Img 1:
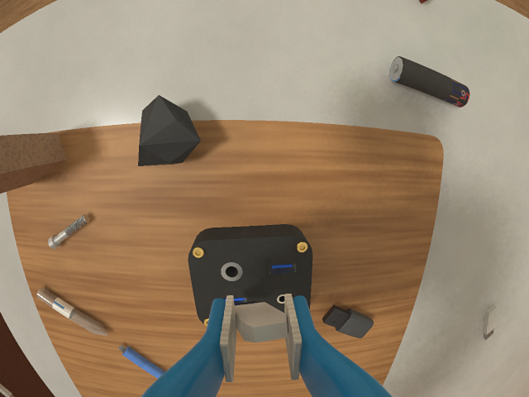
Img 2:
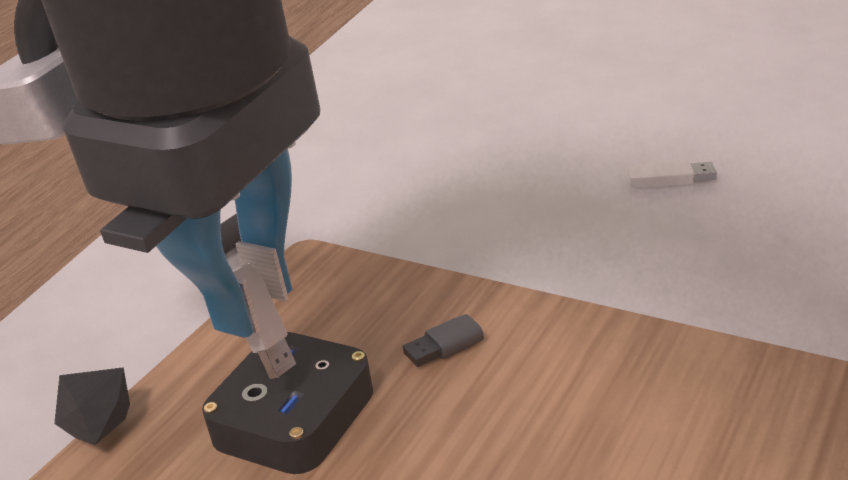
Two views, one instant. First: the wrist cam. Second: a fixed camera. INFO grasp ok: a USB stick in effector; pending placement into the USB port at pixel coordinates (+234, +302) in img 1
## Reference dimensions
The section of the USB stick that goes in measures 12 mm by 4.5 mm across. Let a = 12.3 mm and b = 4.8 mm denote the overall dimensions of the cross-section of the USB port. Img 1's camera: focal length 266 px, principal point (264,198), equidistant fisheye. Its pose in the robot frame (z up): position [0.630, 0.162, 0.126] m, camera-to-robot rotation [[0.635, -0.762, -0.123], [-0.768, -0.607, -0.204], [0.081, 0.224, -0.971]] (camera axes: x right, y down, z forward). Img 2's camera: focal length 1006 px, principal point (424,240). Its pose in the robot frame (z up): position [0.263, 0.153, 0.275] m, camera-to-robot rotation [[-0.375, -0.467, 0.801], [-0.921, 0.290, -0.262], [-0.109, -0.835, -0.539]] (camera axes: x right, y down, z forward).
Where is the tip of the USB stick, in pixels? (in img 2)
(283,371)
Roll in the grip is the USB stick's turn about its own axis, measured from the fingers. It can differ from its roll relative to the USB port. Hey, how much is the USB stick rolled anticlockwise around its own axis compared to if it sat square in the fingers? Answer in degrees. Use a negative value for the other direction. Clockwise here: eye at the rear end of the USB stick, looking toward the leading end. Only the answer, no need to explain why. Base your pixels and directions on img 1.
4
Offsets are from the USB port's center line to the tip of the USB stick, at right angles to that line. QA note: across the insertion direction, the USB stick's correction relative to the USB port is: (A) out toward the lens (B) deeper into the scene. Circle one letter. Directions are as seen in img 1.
B
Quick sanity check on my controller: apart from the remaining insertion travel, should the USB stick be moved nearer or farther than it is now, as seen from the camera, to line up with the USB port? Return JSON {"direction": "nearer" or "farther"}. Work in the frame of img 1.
{"direction": "farther"}
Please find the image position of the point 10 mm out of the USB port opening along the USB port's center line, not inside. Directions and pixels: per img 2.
(286,382)
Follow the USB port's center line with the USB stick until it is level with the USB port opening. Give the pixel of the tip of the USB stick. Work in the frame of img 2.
(288,392)
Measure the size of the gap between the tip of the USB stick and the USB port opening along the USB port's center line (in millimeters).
10
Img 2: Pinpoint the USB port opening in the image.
(290,402)
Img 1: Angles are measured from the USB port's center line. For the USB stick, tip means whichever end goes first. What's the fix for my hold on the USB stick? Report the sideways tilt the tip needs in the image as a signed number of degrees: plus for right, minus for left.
9°
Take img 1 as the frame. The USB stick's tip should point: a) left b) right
b
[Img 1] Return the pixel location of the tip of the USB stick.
(243,307)
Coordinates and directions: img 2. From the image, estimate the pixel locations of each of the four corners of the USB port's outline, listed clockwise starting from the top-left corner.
(294,390), (304,393), (287,414), (276,411)
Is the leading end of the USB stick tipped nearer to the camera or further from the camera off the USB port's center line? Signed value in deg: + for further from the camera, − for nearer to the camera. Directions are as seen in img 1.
26
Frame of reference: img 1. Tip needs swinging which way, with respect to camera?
Toward the camera.
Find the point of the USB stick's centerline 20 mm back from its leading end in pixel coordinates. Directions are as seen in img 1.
(253,316)
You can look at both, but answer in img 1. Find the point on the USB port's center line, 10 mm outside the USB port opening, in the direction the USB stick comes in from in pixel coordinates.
(234,314)
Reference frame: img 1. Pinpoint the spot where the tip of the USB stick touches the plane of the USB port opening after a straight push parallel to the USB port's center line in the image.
(243,294)
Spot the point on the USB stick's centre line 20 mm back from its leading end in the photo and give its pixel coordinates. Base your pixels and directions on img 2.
(262,325)
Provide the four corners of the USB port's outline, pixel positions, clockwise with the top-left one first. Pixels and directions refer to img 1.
(221,298), (246,297), (247,305), (222,306)
